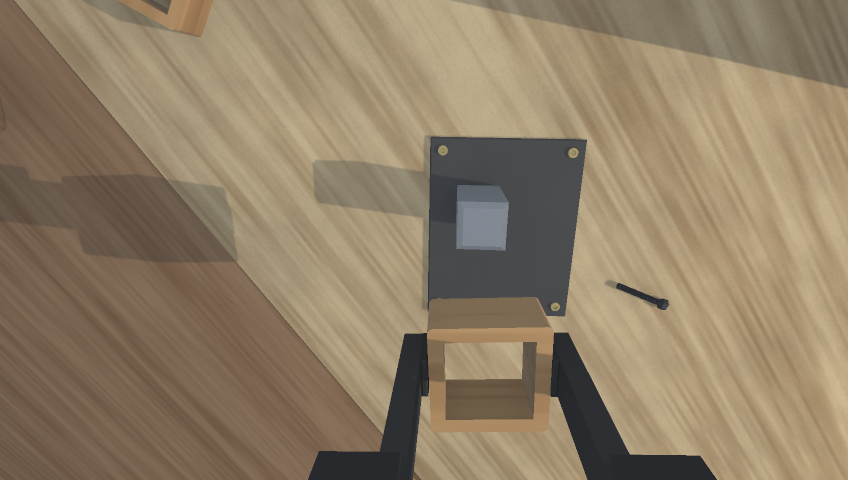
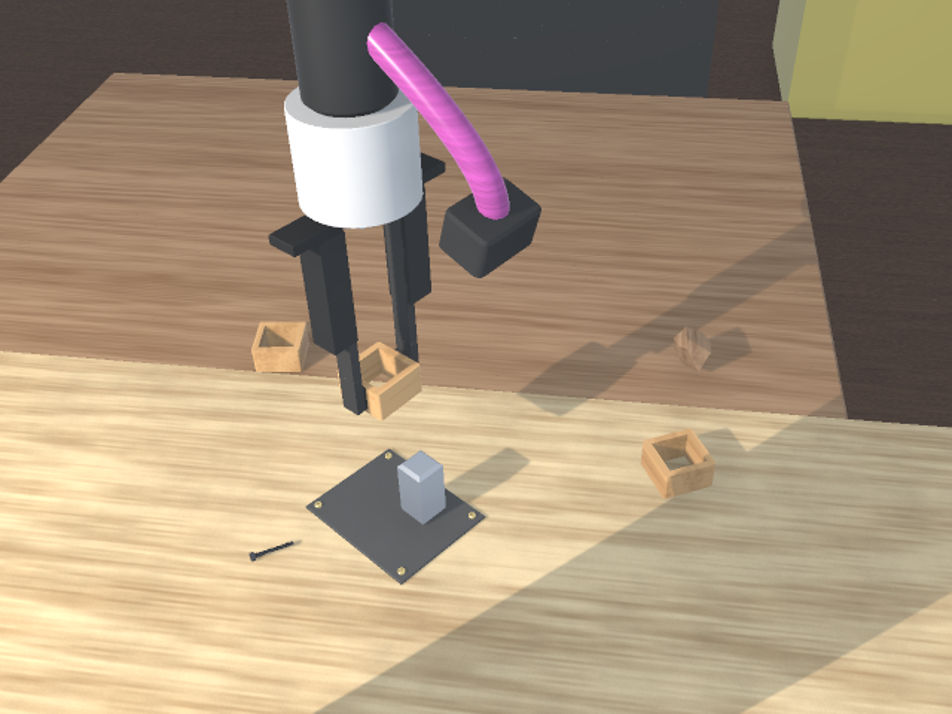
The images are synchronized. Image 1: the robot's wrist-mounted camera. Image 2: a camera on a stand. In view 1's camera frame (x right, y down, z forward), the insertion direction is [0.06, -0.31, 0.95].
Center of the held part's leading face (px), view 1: [483, 345]
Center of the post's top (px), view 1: [482, 227]
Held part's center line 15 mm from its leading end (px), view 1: [488, 374]
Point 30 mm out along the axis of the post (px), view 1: [488, 254]
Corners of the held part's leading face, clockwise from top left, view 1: [428, 298], [539, 296], [534, 389], [432, 391]
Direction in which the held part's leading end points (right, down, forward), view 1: [0.04, -0.31, 0.95]
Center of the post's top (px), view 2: [419, 463]
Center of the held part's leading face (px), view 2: [381, 393]
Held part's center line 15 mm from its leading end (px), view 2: [379, 372]
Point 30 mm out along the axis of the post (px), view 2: [416, 424]
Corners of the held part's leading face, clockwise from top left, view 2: [340, 396], [381, 366], [423, 390], [381, 421]
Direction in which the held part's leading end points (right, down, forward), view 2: [0.04, 0.76, 0.65]
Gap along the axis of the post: 35 mm
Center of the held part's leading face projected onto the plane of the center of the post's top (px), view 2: [387, 439]
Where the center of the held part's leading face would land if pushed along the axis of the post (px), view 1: [477, 297]
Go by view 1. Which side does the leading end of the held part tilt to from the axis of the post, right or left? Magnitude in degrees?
Left, 1°
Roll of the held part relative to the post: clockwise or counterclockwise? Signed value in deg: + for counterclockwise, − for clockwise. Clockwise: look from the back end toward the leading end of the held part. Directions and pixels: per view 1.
3
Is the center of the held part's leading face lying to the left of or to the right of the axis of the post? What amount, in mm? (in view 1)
Left, 6 mm
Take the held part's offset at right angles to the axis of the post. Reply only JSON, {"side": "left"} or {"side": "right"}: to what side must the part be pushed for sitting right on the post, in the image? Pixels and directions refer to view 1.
{"side": "right"}
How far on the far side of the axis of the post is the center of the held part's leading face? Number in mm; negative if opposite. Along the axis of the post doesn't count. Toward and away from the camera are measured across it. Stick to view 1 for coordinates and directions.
27
